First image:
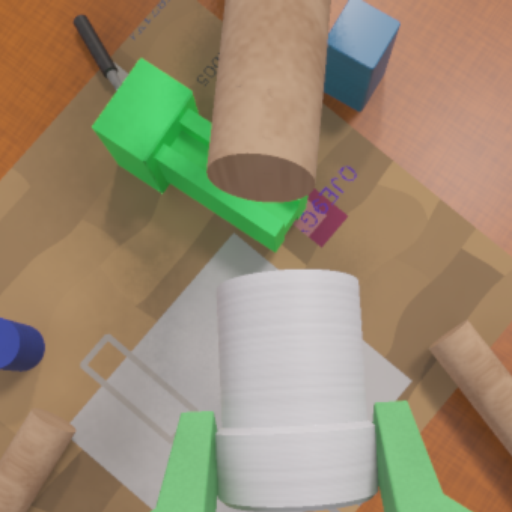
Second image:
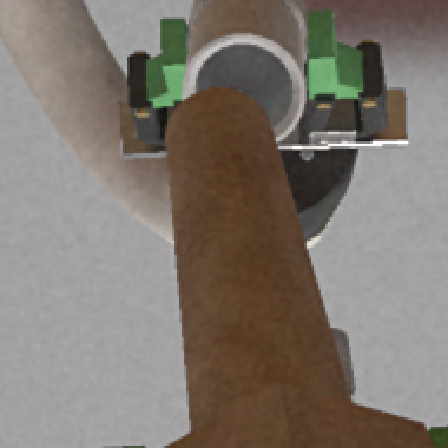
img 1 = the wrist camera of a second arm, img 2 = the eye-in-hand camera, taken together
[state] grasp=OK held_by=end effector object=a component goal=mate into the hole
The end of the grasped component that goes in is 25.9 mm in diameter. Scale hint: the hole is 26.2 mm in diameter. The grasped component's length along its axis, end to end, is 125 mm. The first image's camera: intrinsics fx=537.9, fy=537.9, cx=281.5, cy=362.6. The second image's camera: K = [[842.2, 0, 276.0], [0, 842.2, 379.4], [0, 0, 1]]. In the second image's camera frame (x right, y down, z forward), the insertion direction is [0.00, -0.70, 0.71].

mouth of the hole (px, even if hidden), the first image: [287, 287]
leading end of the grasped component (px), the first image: [261, 180]
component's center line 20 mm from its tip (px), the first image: [268, 101]
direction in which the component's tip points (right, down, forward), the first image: [-0.09, 0.99, -0.11]
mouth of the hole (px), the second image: [243, 95]
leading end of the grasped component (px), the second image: [219, 139]
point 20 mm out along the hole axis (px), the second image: [241, 132]
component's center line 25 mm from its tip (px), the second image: [229, 192]
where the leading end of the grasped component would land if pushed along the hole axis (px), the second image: [224, 88]
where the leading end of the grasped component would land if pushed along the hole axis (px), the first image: [266, 290]
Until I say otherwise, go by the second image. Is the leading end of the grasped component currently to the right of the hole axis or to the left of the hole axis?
left
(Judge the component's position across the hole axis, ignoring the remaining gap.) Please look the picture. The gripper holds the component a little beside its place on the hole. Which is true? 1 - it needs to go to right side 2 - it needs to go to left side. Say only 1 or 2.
1
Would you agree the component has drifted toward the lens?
Yes
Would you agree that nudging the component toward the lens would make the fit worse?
Yes
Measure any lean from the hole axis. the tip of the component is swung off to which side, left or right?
left
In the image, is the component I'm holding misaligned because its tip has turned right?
No
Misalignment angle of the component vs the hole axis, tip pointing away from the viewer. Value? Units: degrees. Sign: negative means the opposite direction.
3
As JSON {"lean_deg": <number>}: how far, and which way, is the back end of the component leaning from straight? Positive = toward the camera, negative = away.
{"lean_deg": 3}
